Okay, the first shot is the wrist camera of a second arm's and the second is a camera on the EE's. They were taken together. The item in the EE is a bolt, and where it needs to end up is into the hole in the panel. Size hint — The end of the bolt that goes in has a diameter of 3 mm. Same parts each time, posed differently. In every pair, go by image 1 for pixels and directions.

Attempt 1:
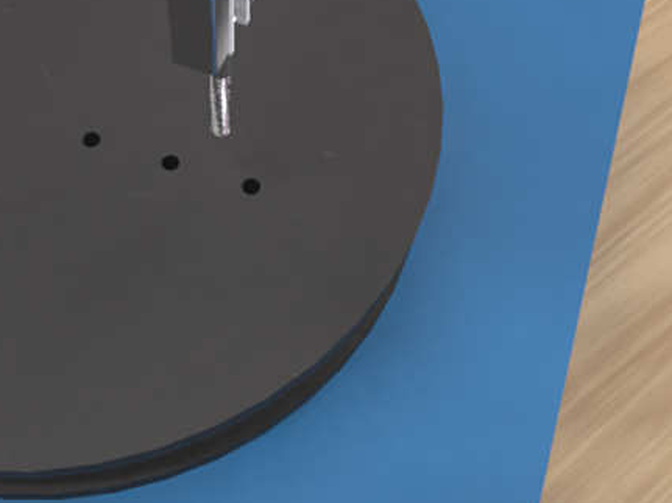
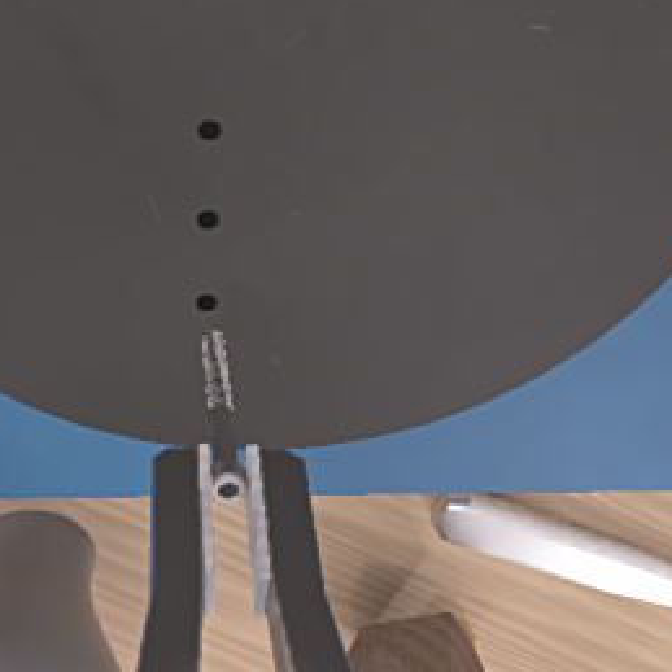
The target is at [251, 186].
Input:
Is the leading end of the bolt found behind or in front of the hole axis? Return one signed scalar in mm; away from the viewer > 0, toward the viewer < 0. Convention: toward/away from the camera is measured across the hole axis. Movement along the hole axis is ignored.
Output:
+2.0
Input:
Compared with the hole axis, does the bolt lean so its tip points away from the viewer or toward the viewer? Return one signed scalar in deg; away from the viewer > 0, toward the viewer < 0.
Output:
-1
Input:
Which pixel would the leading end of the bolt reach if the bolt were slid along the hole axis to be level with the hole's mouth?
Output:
[222, 176]

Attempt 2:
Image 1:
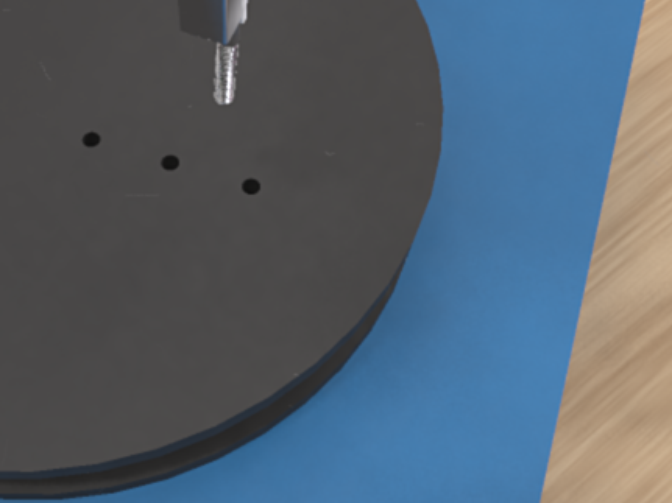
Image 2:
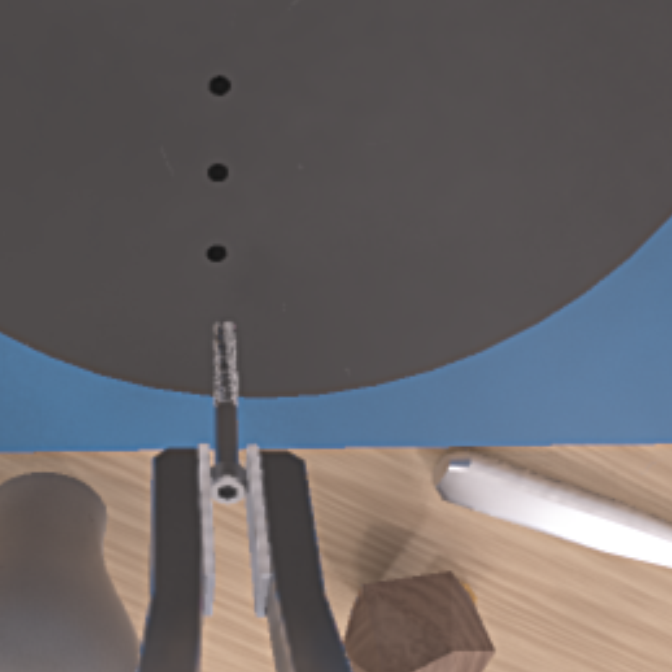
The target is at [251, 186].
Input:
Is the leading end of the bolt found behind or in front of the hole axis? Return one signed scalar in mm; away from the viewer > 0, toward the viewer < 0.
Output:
+1.4
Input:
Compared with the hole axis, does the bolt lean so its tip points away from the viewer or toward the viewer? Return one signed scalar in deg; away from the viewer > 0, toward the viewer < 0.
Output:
+4
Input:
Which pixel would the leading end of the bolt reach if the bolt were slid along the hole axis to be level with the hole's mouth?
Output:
[225, 179]

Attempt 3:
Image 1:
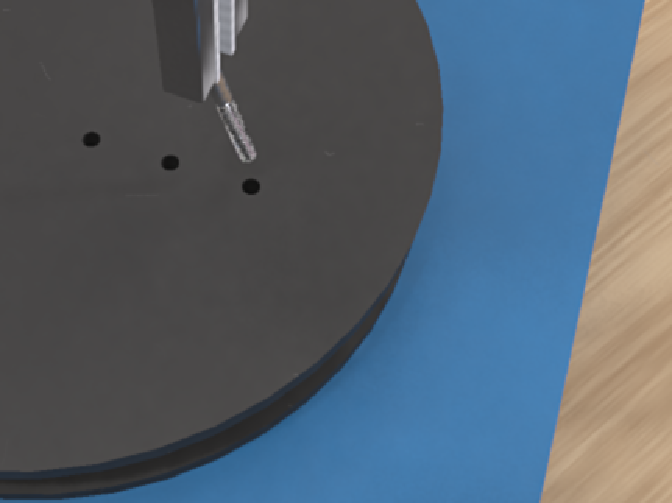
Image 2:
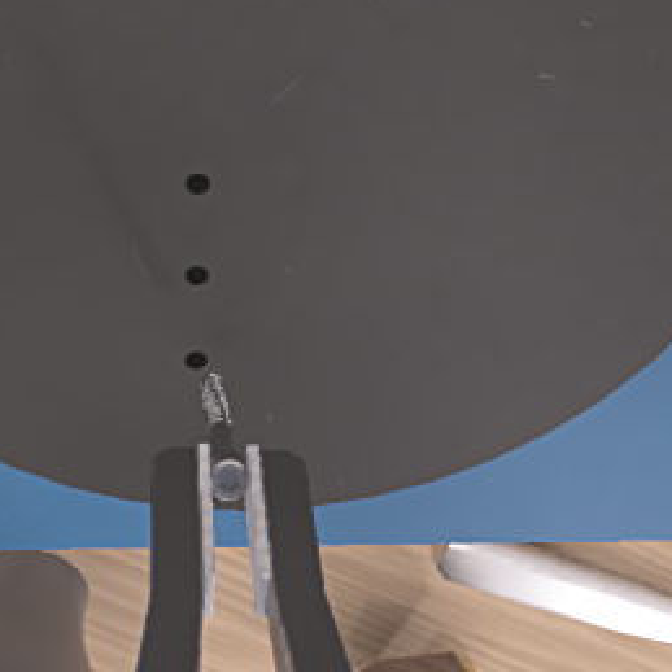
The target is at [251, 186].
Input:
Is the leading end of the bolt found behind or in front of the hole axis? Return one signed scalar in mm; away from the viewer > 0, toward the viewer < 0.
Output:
+2.2
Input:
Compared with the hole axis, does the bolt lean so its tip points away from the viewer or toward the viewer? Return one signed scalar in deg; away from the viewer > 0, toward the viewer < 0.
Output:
-8
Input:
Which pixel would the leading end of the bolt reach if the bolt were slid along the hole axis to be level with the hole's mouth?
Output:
[247, 175]

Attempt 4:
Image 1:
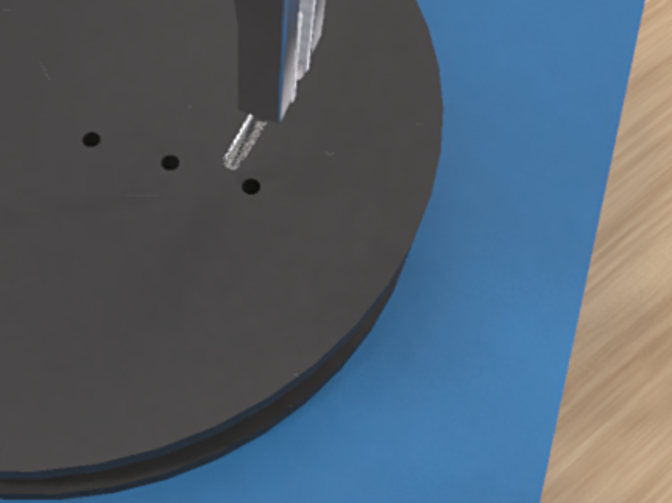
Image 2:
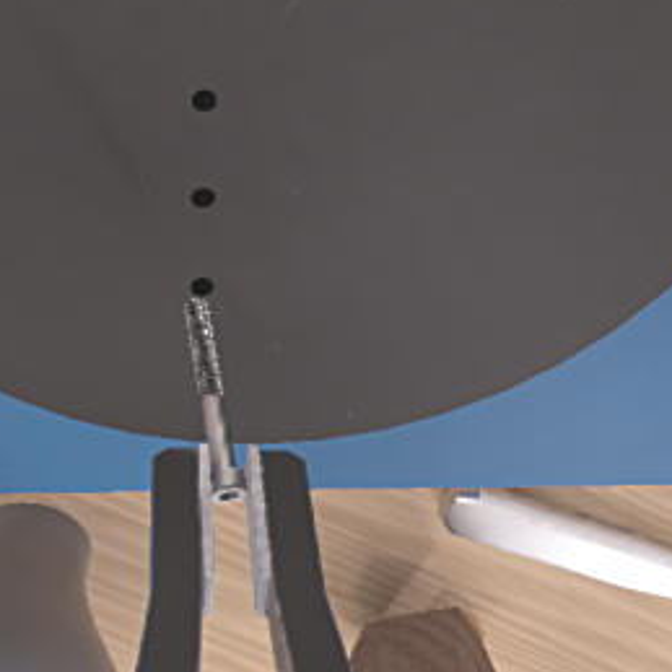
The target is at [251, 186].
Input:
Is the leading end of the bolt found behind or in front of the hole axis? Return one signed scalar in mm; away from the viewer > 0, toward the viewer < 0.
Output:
-0.1
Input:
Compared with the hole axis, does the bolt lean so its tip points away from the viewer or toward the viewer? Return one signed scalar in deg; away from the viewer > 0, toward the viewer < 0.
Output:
-1
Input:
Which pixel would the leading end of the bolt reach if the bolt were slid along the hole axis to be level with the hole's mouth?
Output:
[231, 186]

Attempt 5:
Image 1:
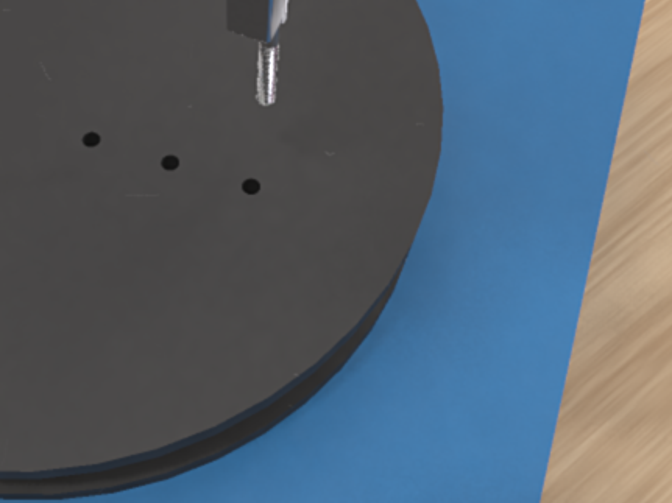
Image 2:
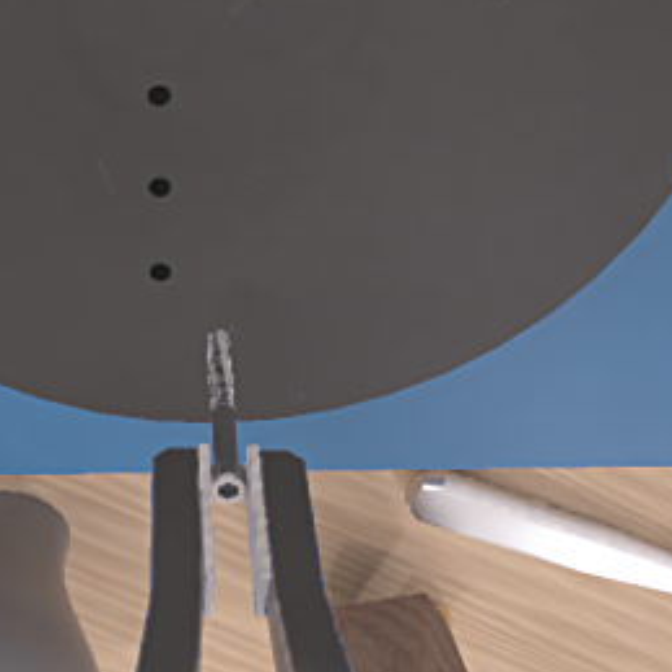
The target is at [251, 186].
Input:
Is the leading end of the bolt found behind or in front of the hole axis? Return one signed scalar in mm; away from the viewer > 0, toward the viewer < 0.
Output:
+7.6
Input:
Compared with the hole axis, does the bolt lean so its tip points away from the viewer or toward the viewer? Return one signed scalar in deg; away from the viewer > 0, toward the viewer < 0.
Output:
0
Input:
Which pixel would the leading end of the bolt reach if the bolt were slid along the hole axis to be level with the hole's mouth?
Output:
[263, 150]

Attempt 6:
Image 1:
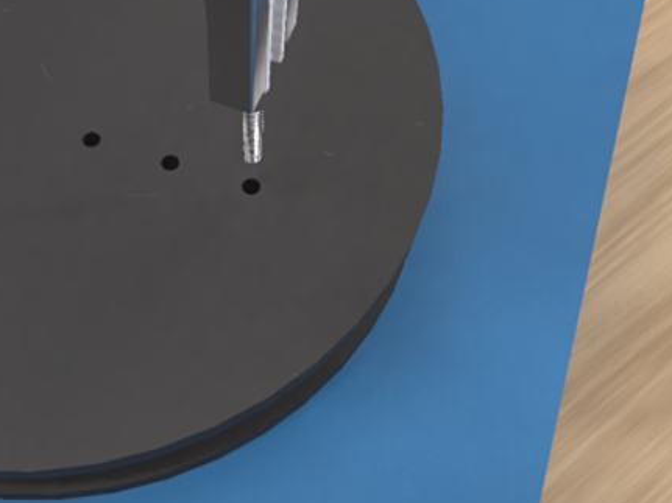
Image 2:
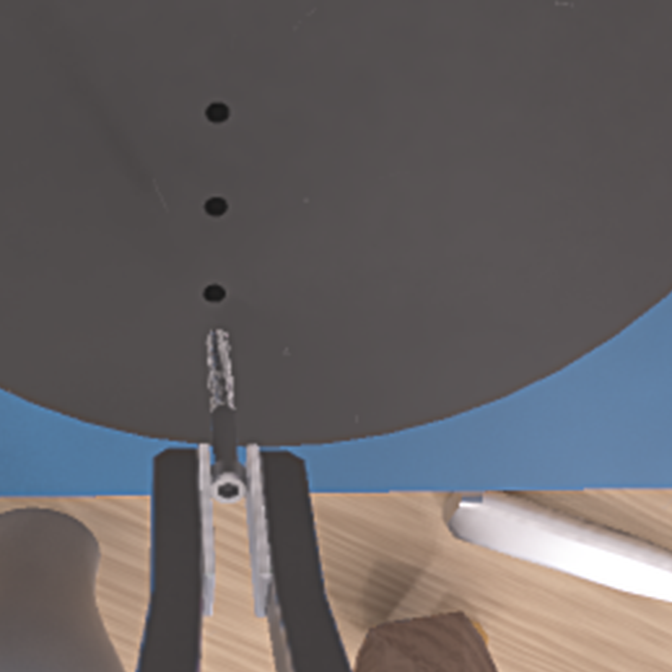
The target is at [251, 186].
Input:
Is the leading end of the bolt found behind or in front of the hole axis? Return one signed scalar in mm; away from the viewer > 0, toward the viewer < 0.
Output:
0.0
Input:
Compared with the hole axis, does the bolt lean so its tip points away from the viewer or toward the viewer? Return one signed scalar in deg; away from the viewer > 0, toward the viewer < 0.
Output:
0
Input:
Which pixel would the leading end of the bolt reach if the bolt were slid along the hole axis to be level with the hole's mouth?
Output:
[251, 186]
